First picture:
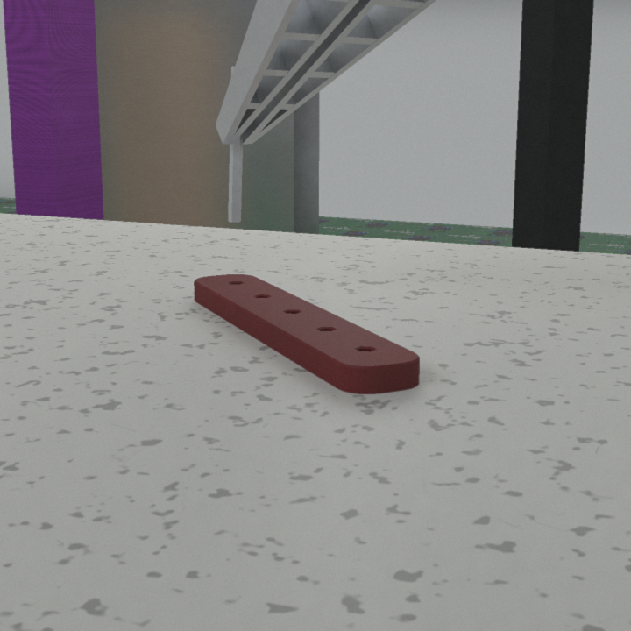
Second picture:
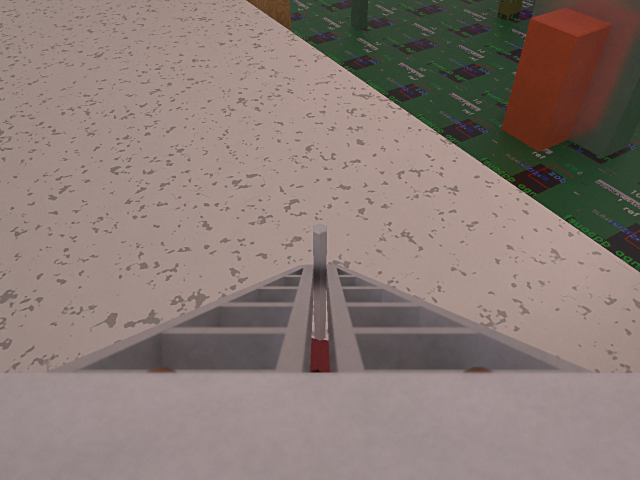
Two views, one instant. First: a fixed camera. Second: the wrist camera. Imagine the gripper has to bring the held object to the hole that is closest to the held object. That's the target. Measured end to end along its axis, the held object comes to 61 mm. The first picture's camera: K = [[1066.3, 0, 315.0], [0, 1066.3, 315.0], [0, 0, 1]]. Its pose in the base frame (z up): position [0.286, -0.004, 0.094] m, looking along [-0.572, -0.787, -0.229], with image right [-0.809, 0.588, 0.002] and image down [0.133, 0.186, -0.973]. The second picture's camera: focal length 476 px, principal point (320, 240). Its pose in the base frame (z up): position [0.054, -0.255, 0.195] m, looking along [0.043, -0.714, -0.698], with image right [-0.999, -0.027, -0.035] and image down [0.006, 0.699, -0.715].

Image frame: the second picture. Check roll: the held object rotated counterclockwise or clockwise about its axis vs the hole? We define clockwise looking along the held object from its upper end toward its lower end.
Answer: counterclockwise
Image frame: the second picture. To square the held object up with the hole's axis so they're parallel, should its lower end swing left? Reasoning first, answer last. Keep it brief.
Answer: Lower end at (319, 335)
50 mm back along its center line: (319, 251)
If it were straight, that would be at (314, 249)
The difference has a component of 5.1 px right
At about 3.02 px/mm, that's 5.1 / 3.02 = 1.7 mm
Its upper end leans asin(1.7 / 50) = 2° that way, so its lower end points left
Answer: no
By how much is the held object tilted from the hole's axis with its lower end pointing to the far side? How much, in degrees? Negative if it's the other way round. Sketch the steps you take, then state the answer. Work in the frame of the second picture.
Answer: Lower end at (319, 335)
50 mm back along its center line: (319, 251)
If it were straight, that would be at (314, 249)
The difference has a component of 2.2 px to the near side
At about 2.16 px/mm, that's 2.2 / 2.16 = 1.0 mm
Its upper end leans asin(1.0 / 50) = 1° that way, so its lower end points to the far side
Answer: 1
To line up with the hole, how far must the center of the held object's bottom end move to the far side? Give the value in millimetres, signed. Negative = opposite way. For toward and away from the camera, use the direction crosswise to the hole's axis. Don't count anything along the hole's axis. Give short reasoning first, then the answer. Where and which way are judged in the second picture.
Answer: The second picture: lower end at (319, 335), hole at (316, 374)
The first picture: lower end at (234, 222), hole at (236, 282)
Let g be the gap along the axis, d the offset away from the second picture's camera, and s the offset to the right in the second picture
s ≈ 2.4 mm
In the second picture it looks 15.1 mm out along the axis: 0.5 g + 0.87 d - 0.01 s = 15.1
In the first picture it looks 24.3 mm out along the axis: 0.98 g + 0.16 d + 0.12 s = 24.3
Solving: g = 23.9 mm, d = 3.6 mm
Answer: -3.6
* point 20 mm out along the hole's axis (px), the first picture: (235, 233)
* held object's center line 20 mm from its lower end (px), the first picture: (235, 171)
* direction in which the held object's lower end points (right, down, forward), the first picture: [-0.04, 0.97, 0.22]
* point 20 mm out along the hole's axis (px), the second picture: (315, 349)
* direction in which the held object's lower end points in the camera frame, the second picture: [0.00, 0.70, 0.71]
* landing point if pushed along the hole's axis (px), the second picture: (321, 367)
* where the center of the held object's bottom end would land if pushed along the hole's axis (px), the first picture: (235, 280)
